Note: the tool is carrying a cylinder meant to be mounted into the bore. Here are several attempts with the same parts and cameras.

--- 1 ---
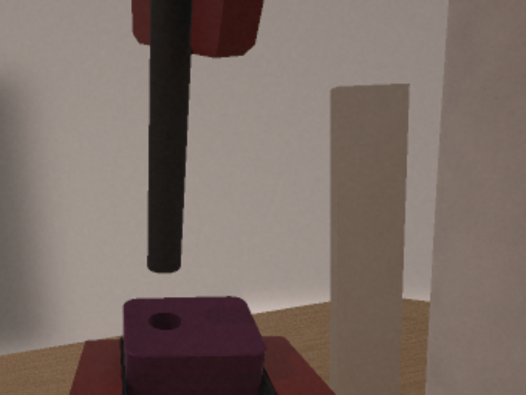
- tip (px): [163, 266]
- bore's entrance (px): [165, 321]

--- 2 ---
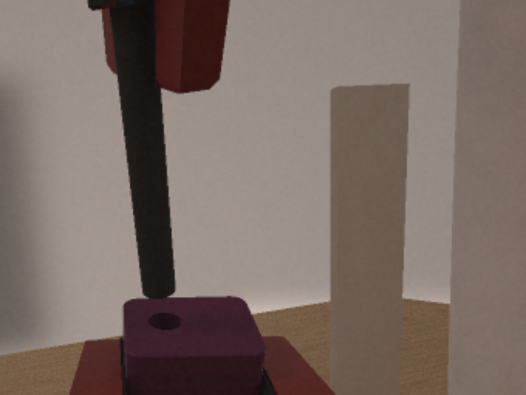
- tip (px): [159, 290]
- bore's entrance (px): [165, 321]

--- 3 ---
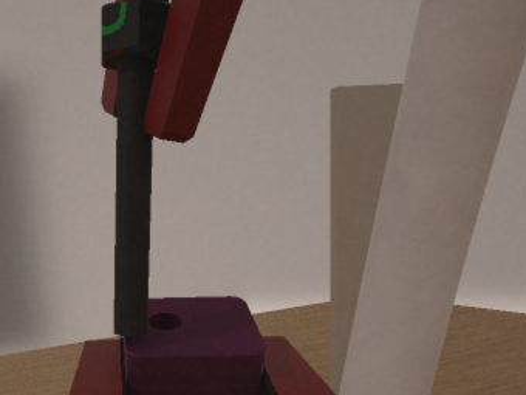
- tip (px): [130, 333]
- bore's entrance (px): [165, 321]

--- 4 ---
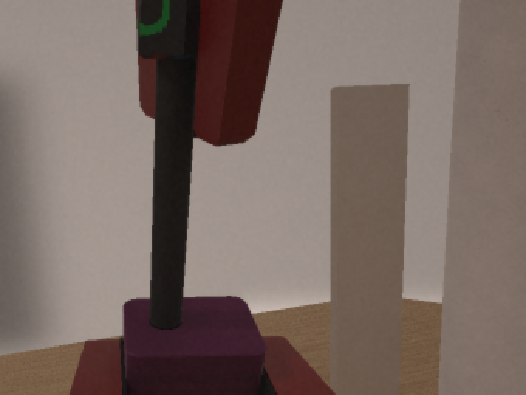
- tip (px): [165, 320]
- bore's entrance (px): [165, 321]

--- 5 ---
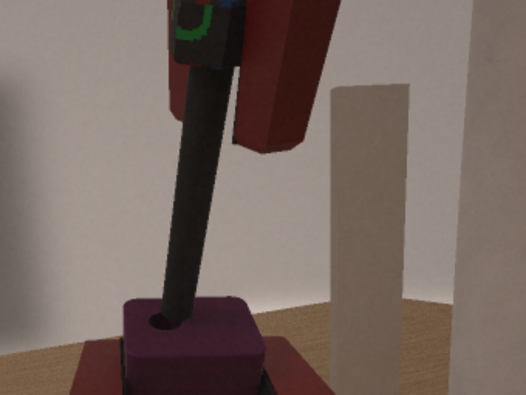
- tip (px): [176, 310]
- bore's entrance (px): [165, 321]
